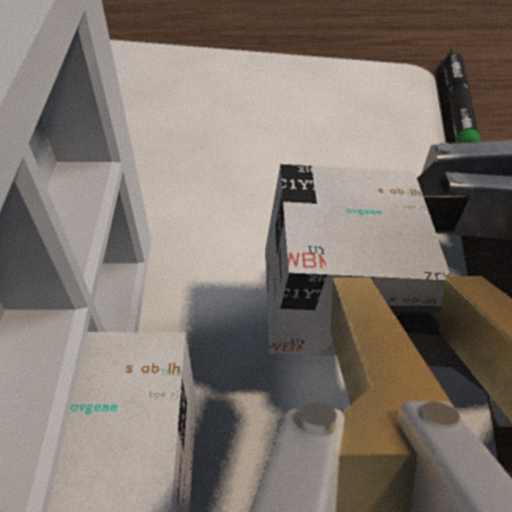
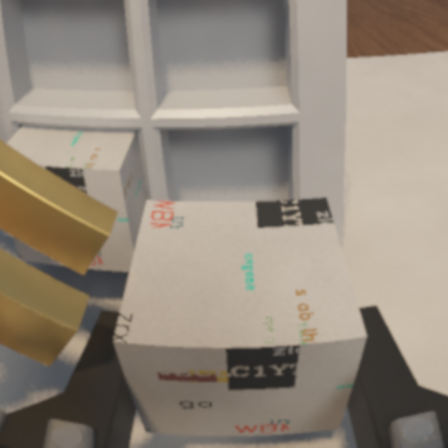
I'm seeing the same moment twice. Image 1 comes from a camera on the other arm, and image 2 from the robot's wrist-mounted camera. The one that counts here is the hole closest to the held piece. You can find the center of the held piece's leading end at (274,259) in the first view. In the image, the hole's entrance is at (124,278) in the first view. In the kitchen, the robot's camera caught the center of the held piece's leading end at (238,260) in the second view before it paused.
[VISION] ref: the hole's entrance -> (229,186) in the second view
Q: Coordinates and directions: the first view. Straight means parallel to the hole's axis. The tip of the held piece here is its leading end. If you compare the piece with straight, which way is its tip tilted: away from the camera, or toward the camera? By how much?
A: Toward the camera, 3 degrees

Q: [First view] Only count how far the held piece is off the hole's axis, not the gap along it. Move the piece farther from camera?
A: Yes

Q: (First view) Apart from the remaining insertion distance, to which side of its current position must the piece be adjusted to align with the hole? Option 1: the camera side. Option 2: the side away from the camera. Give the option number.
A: 2

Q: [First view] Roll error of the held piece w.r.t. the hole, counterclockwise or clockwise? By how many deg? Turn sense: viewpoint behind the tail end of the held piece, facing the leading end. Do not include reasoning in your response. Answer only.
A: Clockwise, 2 deg

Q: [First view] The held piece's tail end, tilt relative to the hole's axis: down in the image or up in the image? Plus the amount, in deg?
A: Down, 3 deg

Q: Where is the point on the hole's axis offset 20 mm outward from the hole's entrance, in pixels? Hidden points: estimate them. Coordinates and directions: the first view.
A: (192,278)

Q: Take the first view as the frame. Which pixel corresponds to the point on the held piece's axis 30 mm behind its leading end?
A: (376,264)

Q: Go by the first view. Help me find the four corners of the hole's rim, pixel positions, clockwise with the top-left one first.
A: (123,179), (143,263), (126,373), (97,299)

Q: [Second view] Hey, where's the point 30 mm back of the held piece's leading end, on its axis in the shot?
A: (240,361)

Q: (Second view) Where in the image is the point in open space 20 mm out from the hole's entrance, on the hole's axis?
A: (229,222)

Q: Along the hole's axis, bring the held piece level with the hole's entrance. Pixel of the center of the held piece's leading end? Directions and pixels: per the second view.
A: (236,169)

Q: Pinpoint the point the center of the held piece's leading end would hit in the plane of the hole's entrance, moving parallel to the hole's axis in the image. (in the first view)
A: (122,258)
